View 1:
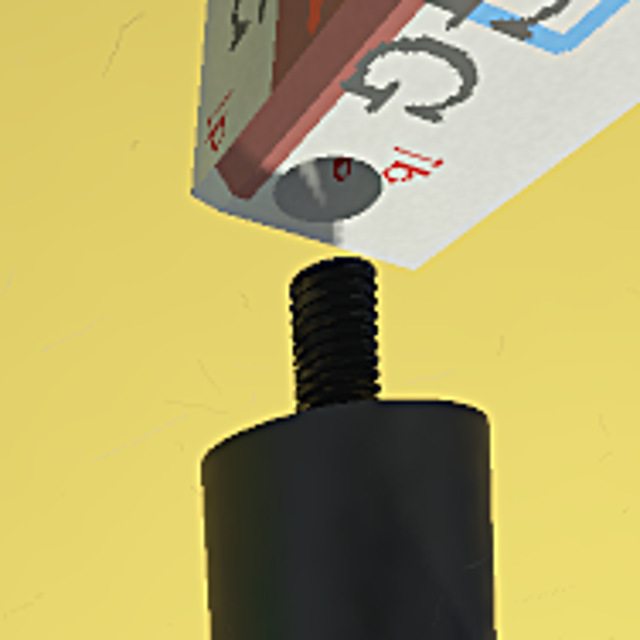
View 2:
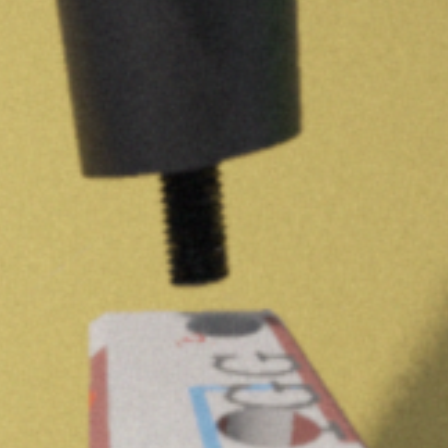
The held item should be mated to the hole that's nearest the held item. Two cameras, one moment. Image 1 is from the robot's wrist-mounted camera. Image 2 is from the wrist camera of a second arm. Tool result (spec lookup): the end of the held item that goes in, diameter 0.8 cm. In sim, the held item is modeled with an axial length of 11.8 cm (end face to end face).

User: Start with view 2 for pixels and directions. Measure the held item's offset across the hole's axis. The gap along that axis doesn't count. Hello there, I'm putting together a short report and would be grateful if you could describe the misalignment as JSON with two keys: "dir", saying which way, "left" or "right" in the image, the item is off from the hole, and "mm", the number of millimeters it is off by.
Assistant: {"dir": "left", "mm": 3}
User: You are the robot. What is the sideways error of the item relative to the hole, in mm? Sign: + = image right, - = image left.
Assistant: -3 mm
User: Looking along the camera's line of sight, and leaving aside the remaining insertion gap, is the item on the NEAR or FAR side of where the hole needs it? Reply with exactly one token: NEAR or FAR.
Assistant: FAR
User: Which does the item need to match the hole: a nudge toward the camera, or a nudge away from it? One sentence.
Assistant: It needs a nudge toward the camera.
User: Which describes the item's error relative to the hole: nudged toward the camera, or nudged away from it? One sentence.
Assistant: It's nudged away from the camera.
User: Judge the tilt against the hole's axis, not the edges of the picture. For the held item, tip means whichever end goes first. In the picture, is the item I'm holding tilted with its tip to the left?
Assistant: No
